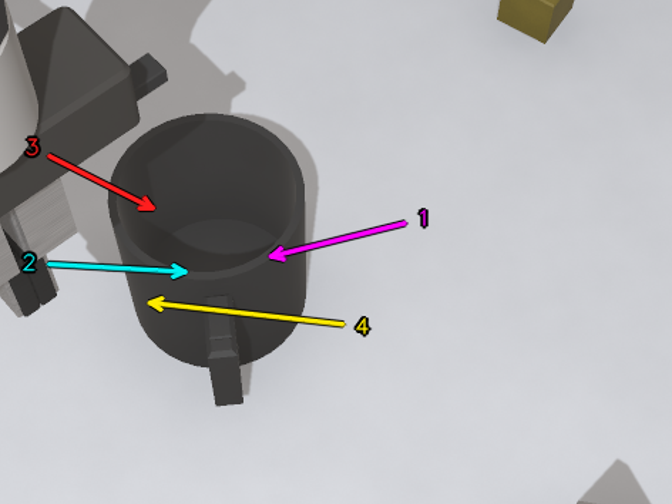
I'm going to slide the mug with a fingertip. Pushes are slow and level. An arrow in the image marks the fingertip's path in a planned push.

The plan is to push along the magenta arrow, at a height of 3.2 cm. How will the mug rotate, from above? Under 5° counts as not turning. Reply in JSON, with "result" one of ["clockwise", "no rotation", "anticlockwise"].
{"result": "no rotation"}
